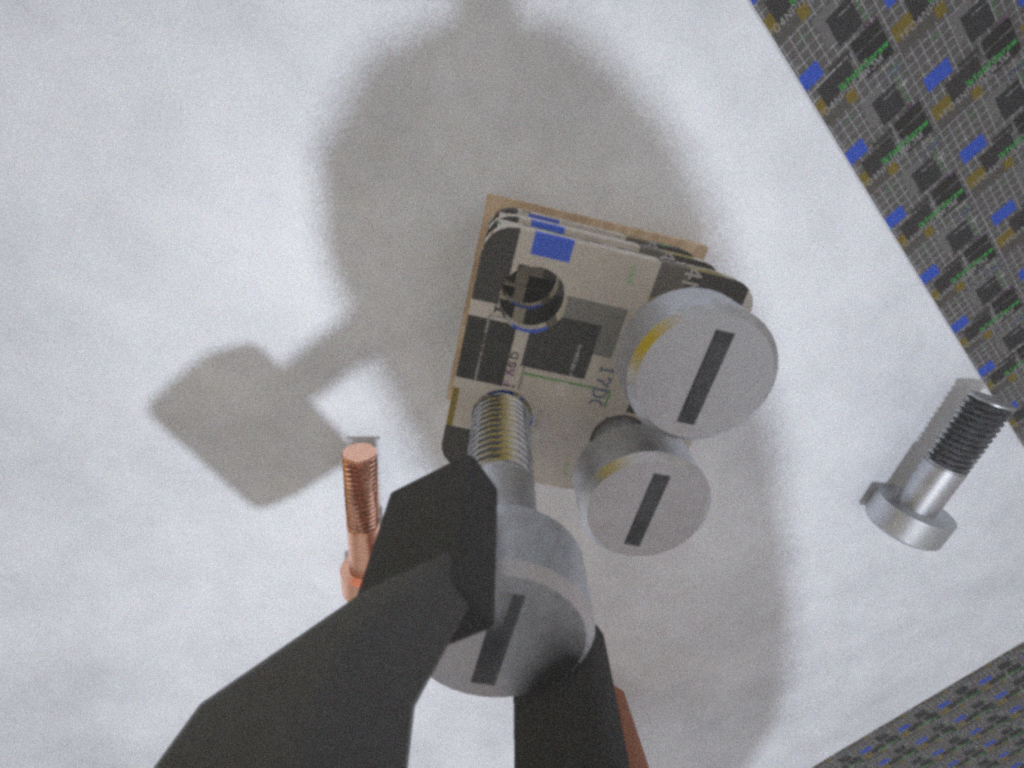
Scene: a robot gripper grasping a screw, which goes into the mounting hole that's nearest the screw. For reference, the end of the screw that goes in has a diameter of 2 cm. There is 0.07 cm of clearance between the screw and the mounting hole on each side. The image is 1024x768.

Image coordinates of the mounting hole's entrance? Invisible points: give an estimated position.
(502, 417)
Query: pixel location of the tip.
(500, 416)
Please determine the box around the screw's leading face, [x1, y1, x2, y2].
[474, 393, 526, 439]
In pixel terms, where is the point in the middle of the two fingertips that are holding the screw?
(505, 570)
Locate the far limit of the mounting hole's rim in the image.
(501, 443)
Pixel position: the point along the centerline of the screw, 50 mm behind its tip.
(498, 514)
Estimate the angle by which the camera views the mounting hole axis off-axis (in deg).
29 deg
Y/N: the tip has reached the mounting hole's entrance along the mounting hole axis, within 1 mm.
Yes
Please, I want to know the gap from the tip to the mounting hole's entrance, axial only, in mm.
0.2 mm
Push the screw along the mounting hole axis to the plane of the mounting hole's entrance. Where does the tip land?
(500, 416)
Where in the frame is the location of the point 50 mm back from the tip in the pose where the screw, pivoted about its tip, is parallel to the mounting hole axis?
(498, 513)
